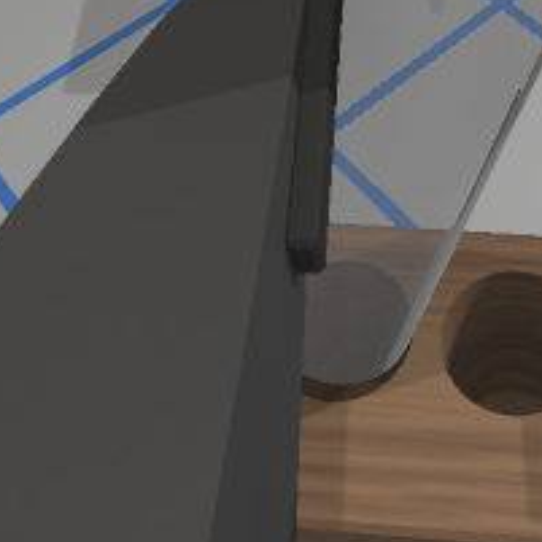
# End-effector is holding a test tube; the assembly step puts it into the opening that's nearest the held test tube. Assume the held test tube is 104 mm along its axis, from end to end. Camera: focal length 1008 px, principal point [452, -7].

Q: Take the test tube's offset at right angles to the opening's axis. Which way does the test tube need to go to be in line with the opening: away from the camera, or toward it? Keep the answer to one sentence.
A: It needs to go away from the camera.
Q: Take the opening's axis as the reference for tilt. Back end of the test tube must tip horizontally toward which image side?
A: Left
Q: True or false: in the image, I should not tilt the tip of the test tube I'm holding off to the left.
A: True
